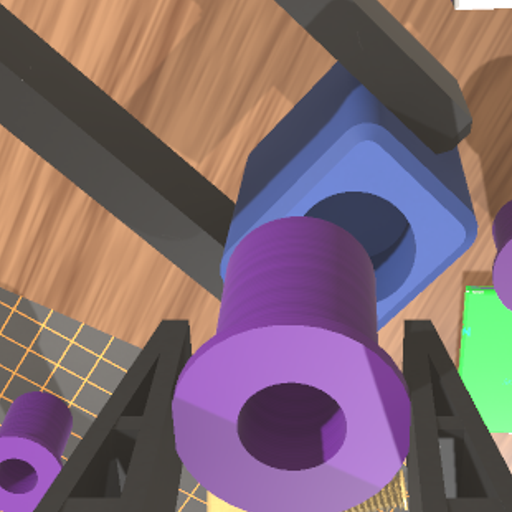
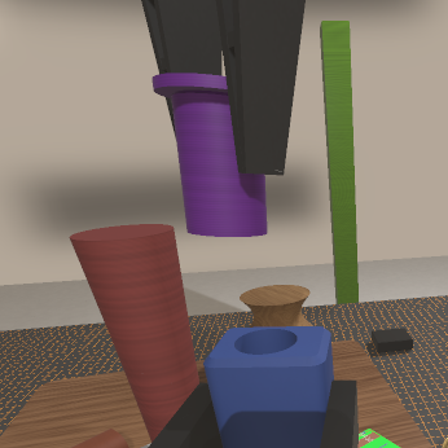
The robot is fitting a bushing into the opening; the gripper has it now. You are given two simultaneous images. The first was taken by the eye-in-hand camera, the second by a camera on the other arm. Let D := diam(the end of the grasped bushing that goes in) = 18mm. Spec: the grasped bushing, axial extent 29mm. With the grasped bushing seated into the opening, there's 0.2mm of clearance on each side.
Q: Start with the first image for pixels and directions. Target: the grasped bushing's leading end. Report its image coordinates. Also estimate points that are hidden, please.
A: (300, 283)
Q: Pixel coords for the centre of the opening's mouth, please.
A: (354, 250)
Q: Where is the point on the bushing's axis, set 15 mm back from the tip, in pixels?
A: (296, 352)
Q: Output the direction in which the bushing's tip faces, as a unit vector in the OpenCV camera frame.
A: [0.00, -0.57, 0.82]
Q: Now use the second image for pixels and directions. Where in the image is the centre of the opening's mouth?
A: (266, 340)
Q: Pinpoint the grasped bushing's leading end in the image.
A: (228, 232)
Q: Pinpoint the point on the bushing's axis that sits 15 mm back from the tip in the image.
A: (222, 160)
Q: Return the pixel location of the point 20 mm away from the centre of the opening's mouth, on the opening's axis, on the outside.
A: (255, 273)
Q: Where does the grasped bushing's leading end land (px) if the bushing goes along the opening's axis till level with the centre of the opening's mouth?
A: (250, 357)
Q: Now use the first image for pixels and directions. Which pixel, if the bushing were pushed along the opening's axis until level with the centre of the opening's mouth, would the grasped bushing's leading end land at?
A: (309, 191)
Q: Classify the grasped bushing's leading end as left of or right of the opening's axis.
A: left
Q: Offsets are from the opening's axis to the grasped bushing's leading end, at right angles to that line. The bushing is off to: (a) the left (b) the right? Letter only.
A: a
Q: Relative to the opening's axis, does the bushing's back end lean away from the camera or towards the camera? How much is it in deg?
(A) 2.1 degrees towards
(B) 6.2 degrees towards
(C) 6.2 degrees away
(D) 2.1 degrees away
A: C
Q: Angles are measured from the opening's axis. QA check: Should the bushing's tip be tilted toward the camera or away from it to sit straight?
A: The tip should be tilted 6.2° away from the camera.
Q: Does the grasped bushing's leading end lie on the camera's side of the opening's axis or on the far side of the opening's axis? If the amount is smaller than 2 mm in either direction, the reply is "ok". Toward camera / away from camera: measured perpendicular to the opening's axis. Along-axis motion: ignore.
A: camera's side
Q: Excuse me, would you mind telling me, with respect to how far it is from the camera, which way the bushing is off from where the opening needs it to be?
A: Too near the camera
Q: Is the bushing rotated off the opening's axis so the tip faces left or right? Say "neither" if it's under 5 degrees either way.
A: neither
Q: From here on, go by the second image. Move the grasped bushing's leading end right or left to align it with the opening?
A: right
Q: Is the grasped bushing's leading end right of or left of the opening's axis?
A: left
